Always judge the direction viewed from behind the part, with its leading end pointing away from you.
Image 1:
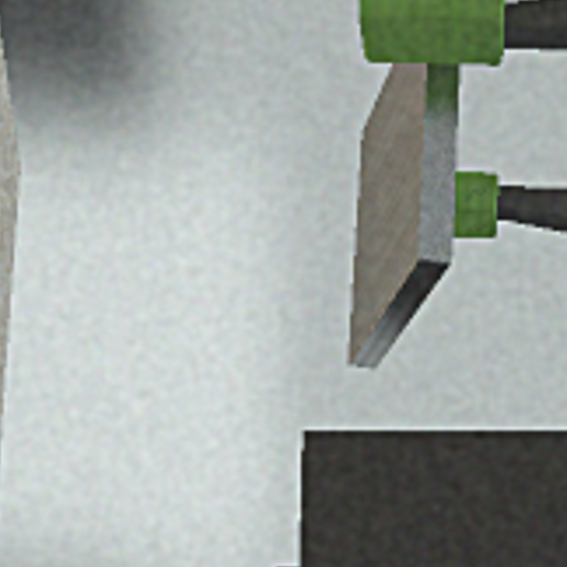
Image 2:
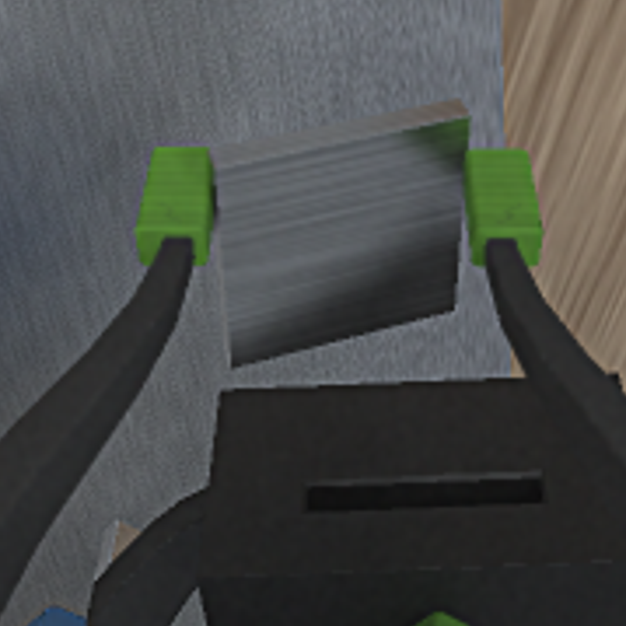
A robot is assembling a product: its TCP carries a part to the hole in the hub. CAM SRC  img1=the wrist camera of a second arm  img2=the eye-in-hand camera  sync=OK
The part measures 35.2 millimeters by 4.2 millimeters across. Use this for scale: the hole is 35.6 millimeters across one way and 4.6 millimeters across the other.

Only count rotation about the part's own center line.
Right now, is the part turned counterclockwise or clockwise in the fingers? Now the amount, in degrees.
Counterclockwise, 19°
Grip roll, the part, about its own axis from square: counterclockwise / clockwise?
Counterclockwise
